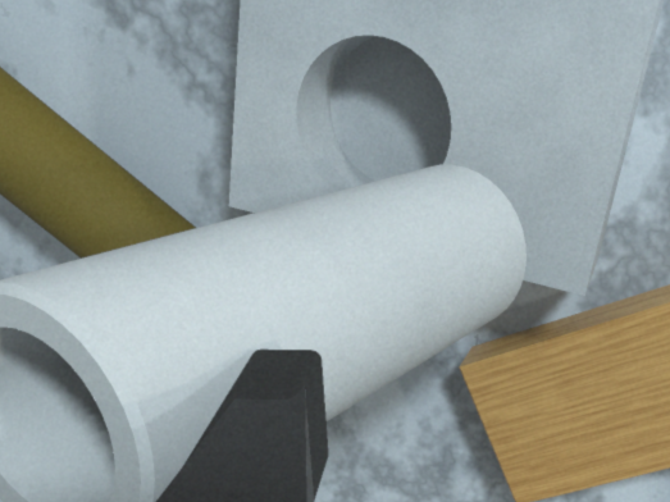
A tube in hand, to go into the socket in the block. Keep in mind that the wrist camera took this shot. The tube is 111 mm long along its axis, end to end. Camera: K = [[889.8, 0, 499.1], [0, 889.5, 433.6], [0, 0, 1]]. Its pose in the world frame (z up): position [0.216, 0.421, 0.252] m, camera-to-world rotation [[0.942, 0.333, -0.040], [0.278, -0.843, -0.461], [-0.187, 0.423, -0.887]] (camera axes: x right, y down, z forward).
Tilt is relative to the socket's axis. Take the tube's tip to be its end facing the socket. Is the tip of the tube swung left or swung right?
It's swung right.
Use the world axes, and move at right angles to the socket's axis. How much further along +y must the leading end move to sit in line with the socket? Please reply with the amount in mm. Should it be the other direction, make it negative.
17.7
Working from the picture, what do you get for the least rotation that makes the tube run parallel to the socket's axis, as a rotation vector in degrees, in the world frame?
[-4, 15, 0]
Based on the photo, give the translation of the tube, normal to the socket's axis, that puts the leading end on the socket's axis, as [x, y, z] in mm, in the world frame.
[-28.7, 17.7, 0.0]
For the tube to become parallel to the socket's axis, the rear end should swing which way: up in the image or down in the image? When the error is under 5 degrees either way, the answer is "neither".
neither
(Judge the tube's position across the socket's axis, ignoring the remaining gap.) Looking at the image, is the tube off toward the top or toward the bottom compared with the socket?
It's off toward the bottom of the image.
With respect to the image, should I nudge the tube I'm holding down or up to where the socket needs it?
up
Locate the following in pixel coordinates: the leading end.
[452, 248]
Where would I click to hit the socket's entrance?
[372, 123]
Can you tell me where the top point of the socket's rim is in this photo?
[367, 35]
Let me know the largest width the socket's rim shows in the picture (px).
172 px
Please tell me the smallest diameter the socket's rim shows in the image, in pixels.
151 px
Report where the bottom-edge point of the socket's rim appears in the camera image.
[377, 205]
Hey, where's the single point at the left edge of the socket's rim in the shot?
[296, 121]
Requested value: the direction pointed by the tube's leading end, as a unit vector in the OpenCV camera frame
[0.44, -0.38, 0.82]
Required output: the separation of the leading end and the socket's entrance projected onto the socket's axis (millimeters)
15.6 mm
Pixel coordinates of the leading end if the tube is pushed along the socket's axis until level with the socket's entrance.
[467, 233]
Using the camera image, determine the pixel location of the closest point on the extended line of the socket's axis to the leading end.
[350, 131]
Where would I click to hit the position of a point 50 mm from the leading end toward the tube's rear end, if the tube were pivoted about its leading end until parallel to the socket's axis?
[387, 314]
